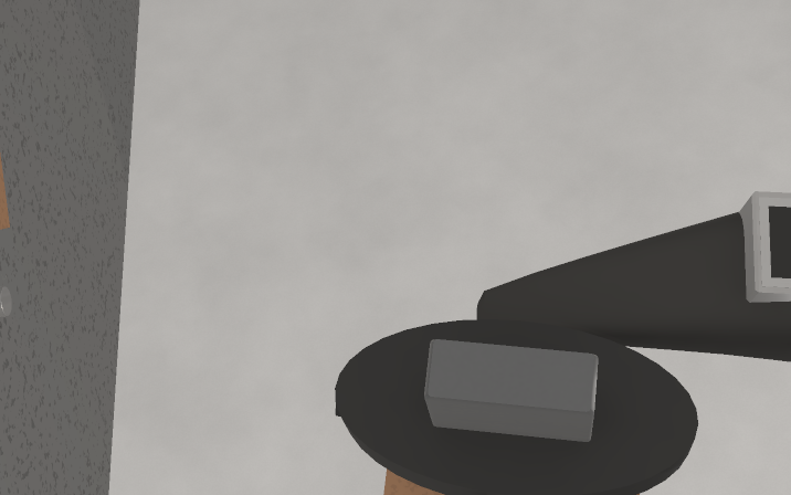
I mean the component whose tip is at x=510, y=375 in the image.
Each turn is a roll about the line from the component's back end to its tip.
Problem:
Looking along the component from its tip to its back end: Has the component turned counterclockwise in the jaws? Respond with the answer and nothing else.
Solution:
no

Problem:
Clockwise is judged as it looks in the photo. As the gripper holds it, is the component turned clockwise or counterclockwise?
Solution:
clockwise

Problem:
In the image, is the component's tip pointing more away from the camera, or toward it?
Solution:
toward

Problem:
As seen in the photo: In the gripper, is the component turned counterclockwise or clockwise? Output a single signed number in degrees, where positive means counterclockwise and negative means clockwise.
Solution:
-4
